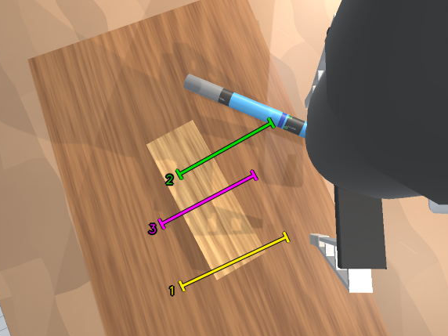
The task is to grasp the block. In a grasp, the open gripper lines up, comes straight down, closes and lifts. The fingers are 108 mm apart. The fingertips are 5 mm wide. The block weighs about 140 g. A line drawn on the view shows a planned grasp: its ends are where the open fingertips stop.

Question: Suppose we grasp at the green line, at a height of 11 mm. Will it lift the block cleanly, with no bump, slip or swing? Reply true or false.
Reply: false
